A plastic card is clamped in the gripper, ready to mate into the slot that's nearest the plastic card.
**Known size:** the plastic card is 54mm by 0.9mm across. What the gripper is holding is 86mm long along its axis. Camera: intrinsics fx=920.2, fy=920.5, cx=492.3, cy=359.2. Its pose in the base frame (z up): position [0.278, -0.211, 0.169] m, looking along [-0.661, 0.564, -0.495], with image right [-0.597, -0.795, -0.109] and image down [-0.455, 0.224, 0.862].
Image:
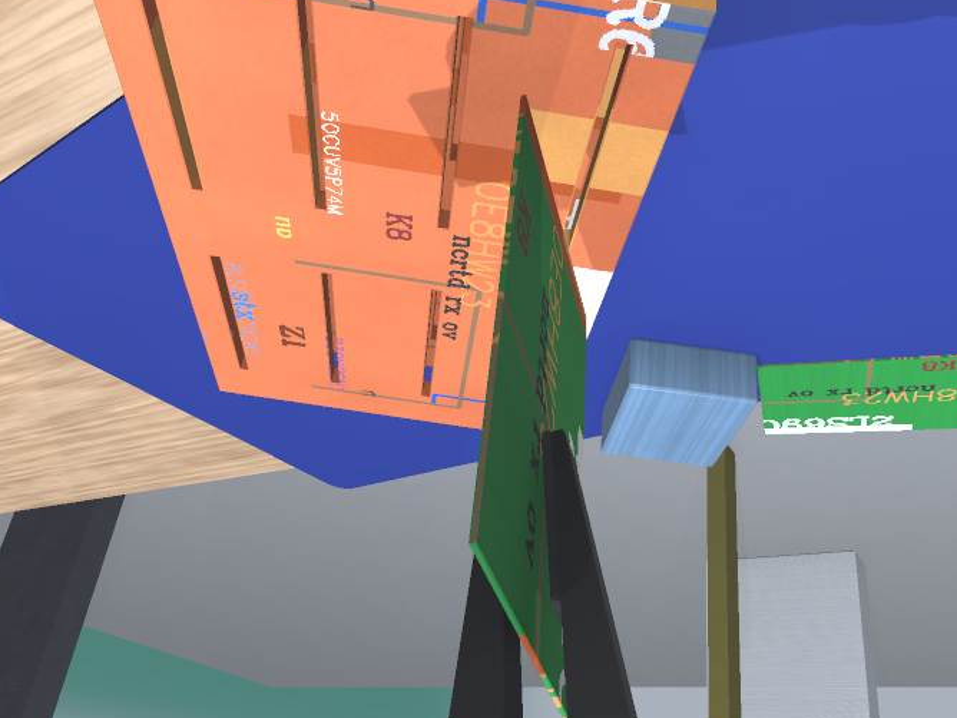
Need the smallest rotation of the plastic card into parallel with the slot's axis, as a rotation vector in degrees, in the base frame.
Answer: [-8, -9, 0]

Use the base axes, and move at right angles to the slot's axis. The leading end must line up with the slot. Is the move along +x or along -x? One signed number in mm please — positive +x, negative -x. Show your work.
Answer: Move right ≈ 5.1 mm, along [-0.58, -0.81, 0.00]
Move to the far side ≈ -6.4 mm, along [-0.81, 0.58, 0.00]
x: 5.1 × -0.58 + -6.4 × -0.81 = 2.2 mm
So: +2.2

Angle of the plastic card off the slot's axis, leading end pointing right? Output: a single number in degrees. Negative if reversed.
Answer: -1

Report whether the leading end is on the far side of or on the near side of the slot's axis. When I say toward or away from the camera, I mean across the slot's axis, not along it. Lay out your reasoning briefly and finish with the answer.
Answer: Leading end at (557, 218), slot at (589, 160)
Gap along the axis ≈ 9.0 mm
Pushed straight in, it lands at (560, 181)
Its miss has a component of 22.8 px to the far side
Scale that way ≈ 3.58 px/mm
Offset = 22.8 / 3.58 = 6.4 mm
So: Far side

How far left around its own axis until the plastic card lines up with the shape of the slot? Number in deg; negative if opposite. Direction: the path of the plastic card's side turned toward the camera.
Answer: -23

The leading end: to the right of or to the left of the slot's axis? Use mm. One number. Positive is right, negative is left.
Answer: -5.1

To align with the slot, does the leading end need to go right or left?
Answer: Right

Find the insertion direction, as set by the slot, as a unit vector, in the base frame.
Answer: [0.00, 0.00, -1.00]

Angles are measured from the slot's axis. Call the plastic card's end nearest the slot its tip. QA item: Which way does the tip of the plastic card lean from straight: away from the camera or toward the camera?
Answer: The tip leans 12° away from the camera.

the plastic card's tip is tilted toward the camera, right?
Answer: no
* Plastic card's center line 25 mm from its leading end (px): (551, 312)
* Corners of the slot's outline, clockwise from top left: (617, 44), (631, 46), (569, 248), (558, 247)
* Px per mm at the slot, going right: 5.4
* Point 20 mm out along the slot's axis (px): (583, 246)
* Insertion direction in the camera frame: [0.11, -0.86, 0.50]
